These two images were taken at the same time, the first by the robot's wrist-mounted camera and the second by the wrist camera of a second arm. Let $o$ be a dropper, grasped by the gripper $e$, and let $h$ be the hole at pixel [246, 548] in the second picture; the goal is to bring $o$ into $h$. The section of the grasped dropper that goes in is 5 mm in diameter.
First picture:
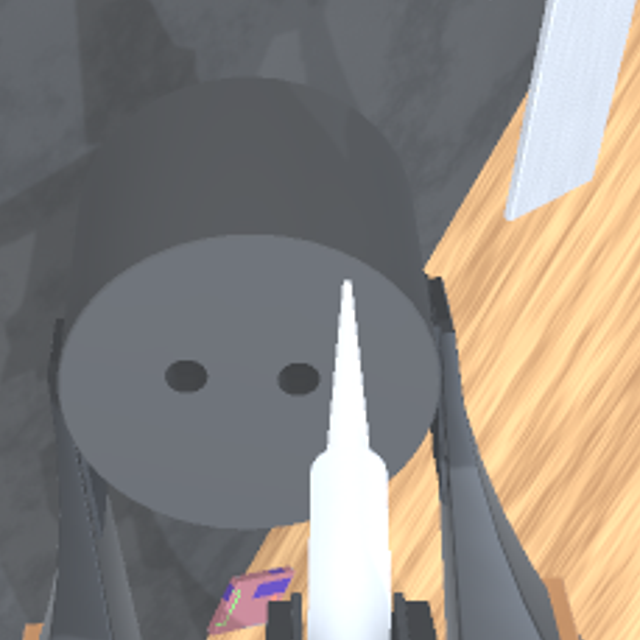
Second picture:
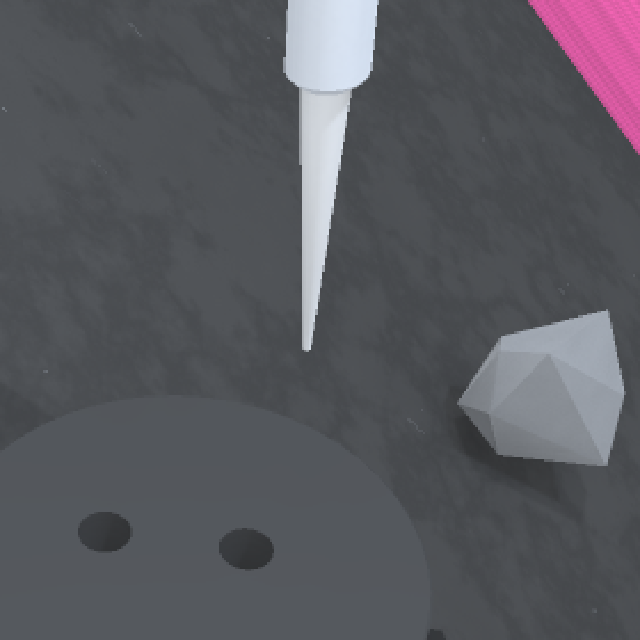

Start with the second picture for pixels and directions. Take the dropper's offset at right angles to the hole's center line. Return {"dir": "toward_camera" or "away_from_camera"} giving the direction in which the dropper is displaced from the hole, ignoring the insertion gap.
{"dir": "away_from_camera"}
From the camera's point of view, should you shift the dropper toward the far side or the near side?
The near side
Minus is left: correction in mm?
-3.6 mm
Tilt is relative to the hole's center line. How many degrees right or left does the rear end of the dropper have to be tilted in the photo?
3° right.
